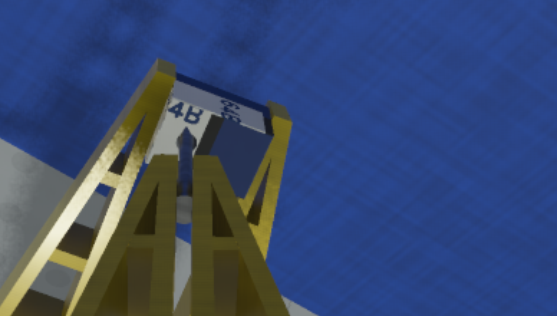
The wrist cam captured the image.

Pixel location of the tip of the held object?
(186, 127)
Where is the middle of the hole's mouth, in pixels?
(186, 142)
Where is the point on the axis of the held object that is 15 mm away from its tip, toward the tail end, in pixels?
(185, 168)
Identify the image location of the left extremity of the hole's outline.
(176, 142)
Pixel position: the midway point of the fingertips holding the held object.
(184, 183)
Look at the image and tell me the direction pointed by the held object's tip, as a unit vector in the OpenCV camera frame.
[0.02, -0.43, 0.90]
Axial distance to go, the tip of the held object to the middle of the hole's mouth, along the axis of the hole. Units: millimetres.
6 mm
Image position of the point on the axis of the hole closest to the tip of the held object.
(185, 154)
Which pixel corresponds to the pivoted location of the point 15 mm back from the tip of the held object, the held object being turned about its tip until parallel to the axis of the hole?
(184, 158)
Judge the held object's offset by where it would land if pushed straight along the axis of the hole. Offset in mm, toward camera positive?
6 mm
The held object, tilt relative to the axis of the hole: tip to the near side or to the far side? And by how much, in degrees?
Near side, 7°
